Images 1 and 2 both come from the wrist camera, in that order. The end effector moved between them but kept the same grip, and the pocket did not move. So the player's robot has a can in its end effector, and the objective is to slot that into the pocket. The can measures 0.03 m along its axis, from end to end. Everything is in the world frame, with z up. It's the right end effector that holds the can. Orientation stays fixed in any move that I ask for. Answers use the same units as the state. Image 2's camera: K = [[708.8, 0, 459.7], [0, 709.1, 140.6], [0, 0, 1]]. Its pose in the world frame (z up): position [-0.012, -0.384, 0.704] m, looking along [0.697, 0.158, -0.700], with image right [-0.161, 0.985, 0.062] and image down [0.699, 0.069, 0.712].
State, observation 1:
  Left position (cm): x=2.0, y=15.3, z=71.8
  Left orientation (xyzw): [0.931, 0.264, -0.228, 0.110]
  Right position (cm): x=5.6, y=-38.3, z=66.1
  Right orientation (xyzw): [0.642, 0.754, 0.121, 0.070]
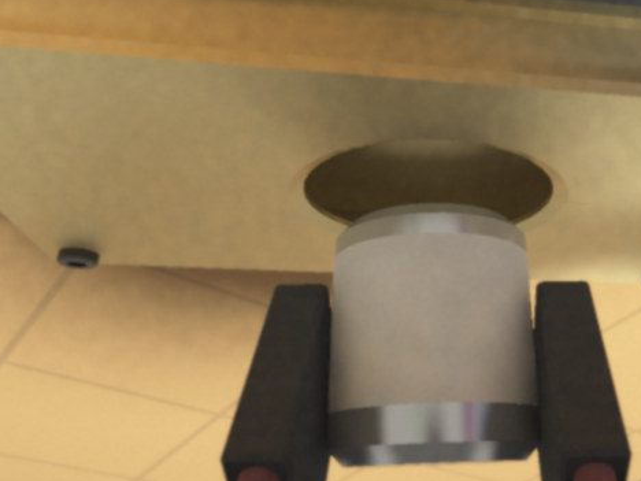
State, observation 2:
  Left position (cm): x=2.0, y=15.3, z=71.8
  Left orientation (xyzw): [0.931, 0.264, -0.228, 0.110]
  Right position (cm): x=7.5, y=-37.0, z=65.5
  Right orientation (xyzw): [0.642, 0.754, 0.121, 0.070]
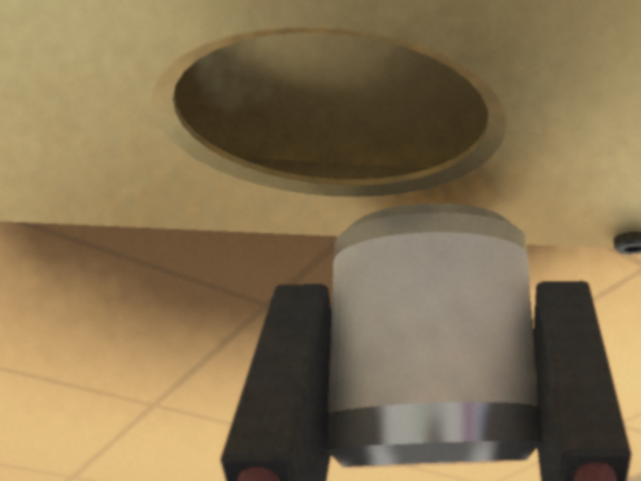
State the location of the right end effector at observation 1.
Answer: x=5.6, y=-38.3, z=66.1

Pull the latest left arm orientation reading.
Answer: [0.931, 0.264, -0.228, 0.110]
